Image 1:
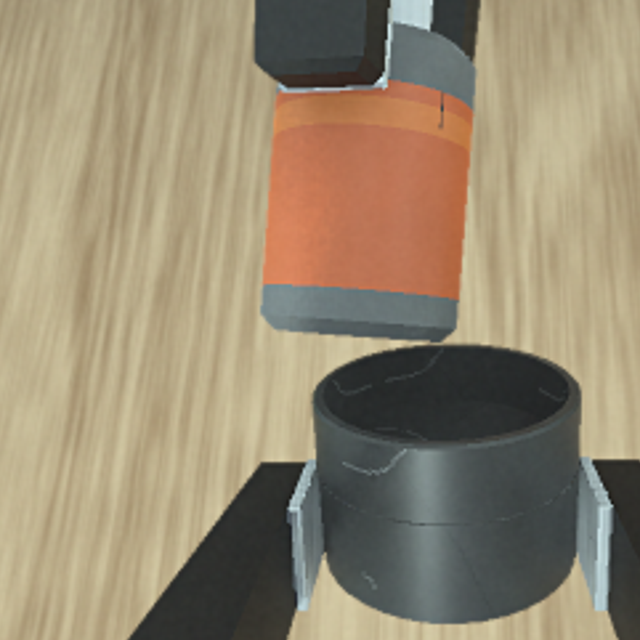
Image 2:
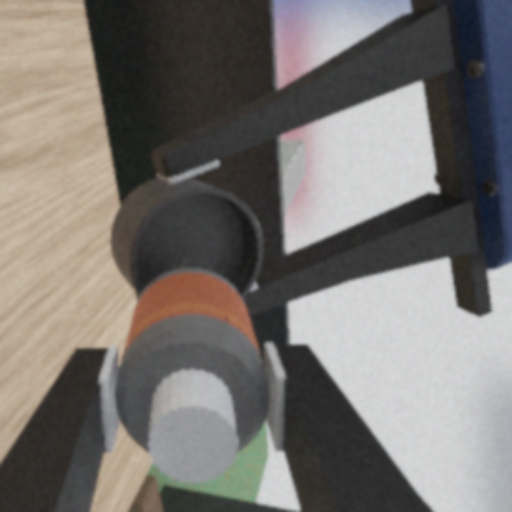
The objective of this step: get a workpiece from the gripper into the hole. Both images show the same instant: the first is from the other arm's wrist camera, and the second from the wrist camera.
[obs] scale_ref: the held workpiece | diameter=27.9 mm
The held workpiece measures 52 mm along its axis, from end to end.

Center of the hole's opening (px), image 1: [444, 386]
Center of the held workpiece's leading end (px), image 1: [358, 335]
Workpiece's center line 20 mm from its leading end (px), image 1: [368, 195]
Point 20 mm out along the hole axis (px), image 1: [440, 237]
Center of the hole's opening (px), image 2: [199, 258]
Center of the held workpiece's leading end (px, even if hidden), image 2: [190, 319]
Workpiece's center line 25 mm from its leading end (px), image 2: [191, 365]
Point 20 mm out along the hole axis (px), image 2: [231, 280]
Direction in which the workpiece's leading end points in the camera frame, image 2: [0.04, -0.29, 0.96]
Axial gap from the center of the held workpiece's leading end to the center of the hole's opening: 5 mm
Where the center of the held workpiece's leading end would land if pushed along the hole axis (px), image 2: [184, 313]
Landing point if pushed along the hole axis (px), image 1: [360, 365]
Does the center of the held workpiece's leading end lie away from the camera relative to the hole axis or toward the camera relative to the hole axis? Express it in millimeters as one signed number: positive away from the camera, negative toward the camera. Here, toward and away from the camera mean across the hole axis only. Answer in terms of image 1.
+9
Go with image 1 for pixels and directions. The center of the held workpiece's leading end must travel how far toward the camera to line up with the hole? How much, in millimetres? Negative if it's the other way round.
+9
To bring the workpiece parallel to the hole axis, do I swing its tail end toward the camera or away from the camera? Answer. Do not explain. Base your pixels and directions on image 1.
Toward
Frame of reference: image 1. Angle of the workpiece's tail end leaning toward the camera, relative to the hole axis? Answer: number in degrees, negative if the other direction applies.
-17.8
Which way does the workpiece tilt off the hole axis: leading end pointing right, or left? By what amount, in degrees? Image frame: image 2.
Right, 19.1 degrees
